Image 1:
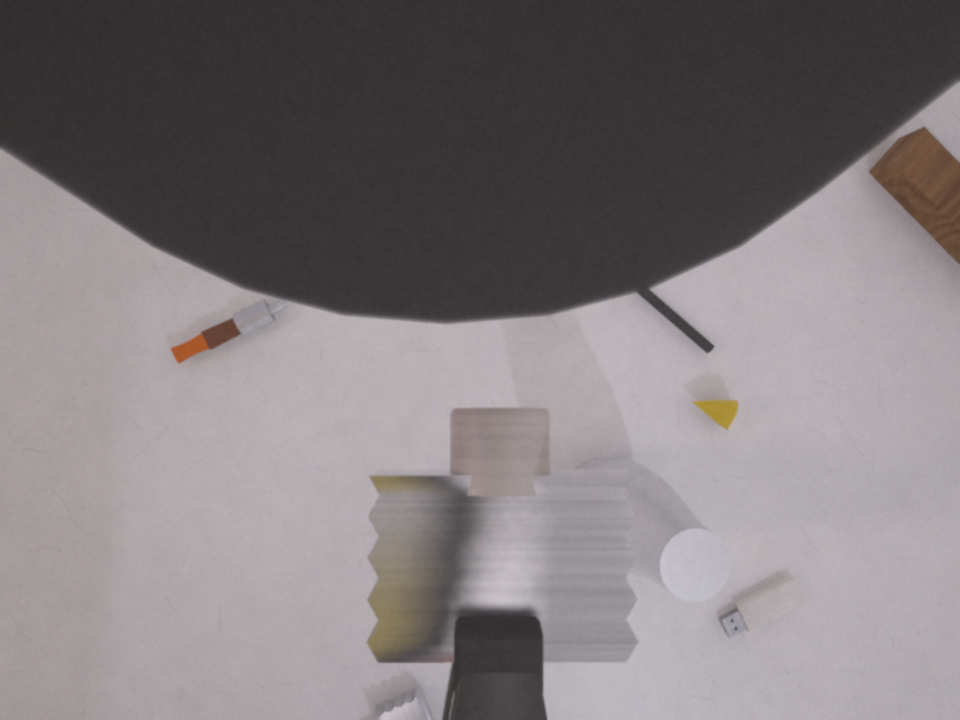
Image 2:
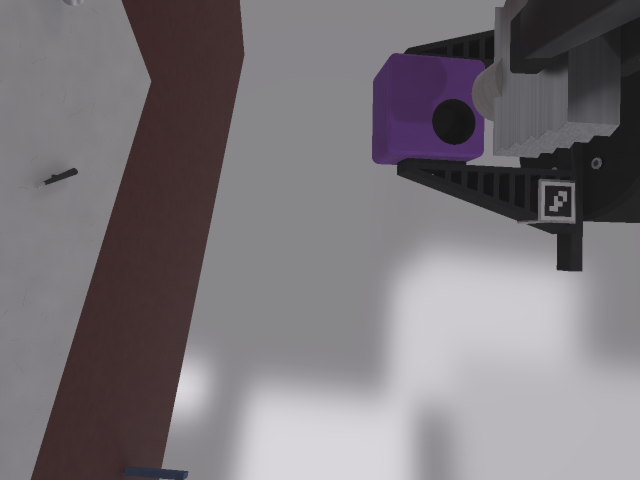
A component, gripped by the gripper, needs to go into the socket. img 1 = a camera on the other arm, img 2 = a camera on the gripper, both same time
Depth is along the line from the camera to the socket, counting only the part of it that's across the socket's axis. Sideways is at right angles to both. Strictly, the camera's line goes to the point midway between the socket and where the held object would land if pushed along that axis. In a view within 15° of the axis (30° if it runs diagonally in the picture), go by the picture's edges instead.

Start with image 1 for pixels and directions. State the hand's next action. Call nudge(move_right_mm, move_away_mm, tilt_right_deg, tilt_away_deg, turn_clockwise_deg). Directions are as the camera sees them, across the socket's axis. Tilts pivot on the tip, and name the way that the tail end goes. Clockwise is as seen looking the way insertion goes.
nudge(0.2, 0.0, 0, 0, 0)
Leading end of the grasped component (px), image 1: (500, 408)
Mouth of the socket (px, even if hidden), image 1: (500, 242)
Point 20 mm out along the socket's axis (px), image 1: (500, 363)
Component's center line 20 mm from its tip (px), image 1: (500, 534)
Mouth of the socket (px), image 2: (453, 121)
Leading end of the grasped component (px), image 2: (495, 95)
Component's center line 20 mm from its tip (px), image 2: (540, 68)
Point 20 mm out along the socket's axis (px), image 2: (483, 104)
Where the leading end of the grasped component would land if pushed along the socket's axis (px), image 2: (454, 121)
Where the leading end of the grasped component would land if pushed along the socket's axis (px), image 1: (499, 242)

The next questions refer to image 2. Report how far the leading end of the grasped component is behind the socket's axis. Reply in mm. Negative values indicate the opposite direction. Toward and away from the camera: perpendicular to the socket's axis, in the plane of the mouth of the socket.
0.1
